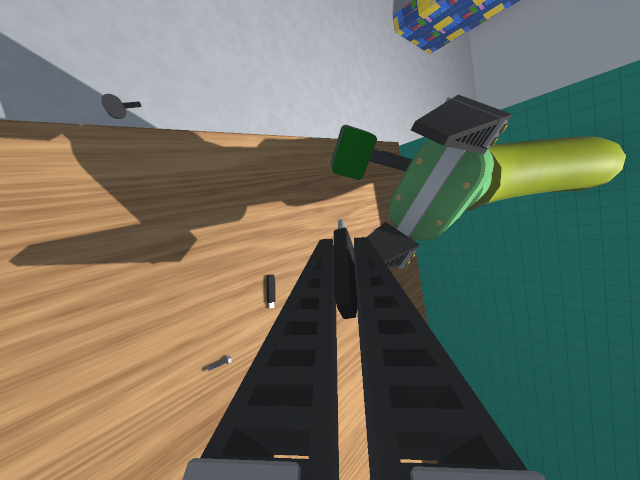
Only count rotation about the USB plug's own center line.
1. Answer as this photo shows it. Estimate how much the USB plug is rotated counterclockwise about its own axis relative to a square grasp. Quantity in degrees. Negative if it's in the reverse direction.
14
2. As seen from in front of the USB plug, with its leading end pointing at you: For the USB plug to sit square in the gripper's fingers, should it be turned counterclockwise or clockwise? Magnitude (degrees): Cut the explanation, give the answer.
14° counterclockwise
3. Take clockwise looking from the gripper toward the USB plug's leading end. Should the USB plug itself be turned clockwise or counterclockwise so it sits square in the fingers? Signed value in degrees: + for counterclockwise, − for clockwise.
-14
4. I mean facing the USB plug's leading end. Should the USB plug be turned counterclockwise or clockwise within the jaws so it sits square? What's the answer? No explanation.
counterclockwise
